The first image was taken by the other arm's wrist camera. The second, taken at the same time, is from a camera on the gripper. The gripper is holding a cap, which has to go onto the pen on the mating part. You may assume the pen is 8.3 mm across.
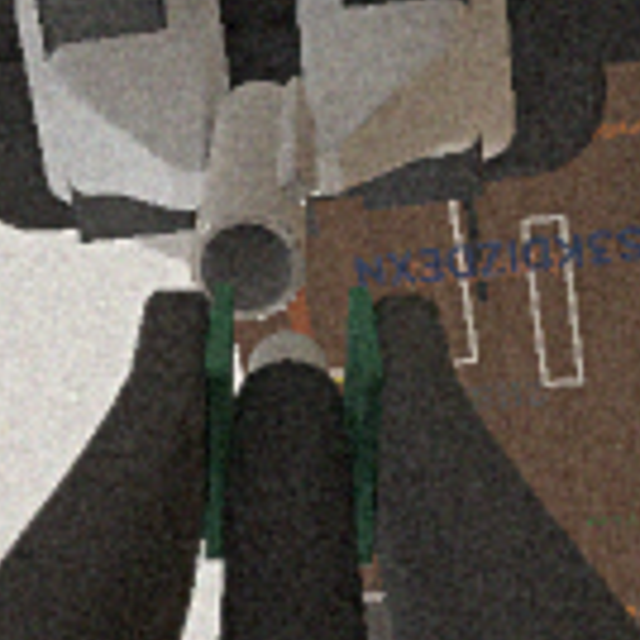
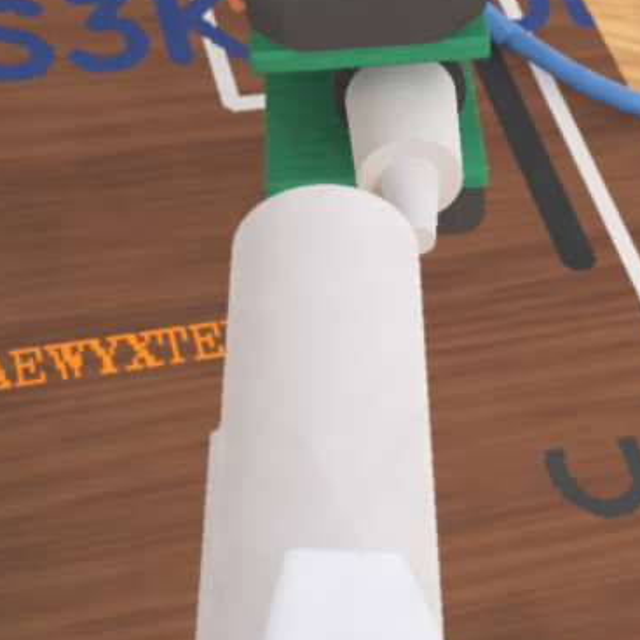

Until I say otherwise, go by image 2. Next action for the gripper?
Move the cap 6.0 mm to the right and 4.3 mm away from the viewer. Then guide it straight on.
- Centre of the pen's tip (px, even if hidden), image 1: (287, 344)
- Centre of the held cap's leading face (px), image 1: (247, 267)
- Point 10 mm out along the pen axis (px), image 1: (286, 309)
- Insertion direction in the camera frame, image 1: [-0.01, 0.38, -0.92]
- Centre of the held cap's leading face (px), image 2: (325, 251)
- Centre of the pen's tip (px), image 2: (416, 241)
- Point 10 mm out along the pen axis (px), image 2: (429, 347)
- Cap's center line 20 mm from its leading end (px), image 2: (325, 509)
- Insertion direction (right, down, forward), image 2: [-0.03, -0.69, 0.72]
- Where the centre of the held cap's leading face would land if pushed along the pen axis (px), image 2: (322, 200)
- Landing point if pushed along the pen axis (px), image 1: (246, 284)
